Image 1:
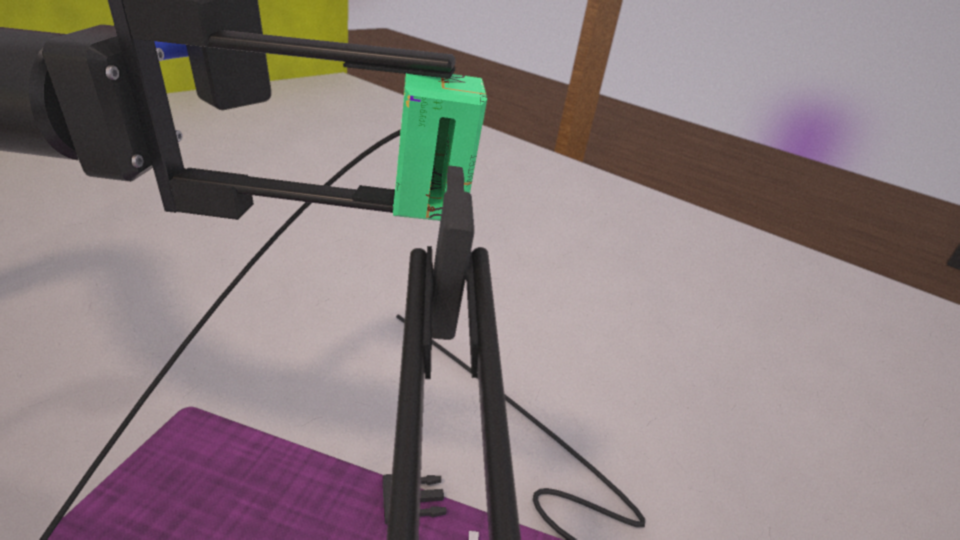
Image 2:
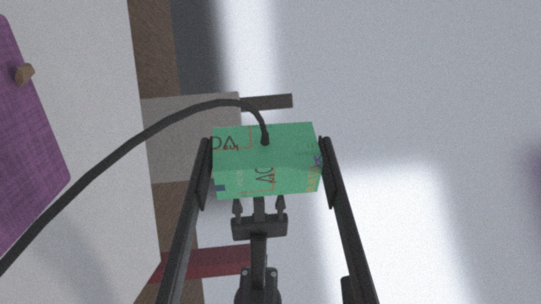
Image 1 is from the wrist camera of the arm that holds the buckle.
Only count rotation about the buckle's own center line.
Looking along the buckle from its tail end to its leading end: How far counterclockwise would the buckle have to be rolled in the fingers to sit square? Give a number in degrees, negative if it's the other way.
9
